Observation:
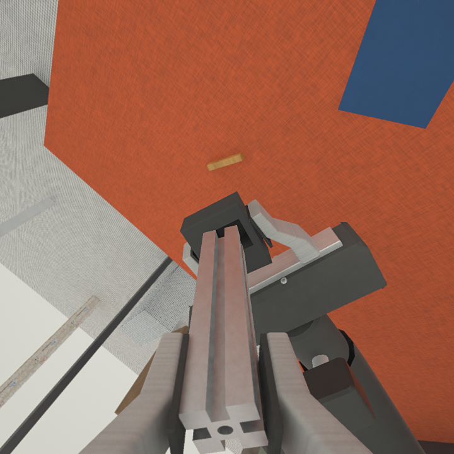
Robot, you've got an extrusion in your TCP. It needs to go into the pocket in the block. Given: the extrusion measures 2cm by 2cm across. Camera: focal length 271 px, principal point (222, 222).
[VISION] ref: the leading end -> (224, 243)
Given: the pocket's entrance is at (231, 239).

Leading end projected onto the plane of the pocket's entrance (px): (224, 229)

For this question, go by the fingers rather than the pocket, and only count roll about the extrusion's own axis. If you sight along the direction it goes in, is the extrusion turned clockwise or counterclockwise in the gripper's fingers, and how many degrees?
Counterclockwise, 14 degrees
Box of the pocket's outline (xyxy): [209, 218, 253, 258]
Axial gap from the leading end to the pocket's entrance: 19 mm

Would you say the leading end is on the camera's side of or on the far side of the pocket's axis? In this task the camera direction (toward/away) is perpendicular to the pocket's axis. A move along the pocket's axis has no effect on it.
Camera's side

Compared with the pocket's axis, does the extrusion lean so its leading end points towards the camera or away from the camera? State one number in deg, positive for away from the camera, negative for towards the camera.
-1

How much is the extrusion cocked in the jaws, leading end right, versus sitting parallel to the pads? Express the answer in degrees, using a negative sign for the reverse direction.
0

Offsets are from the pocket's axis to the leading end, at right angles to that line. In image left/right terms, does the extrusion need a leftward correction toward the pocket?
No

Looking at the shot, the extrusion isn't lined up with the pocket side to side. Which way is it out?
Left
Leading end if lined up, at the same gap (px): (232, 254)
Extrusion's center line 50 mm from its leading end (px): (224, 303)

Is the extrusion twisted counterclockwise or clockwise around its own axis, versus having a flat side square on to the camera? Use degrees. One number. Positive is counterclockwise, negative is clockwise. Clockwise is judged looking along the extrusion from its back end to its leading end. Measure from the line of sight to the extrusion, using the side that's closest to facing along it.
+14
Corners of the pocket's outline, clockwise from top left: (209, 233), (238, 218), (253, 244), (225, 258)
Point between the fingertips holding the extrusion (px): (224, 353)

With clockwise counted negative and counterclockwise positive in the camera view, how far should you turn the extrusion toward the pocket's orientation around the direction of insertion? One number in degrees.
+14°

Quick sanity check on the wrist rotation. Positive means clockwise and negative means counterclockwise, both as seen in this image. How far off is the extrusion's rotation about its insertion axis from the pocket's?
14°
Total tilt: 1°
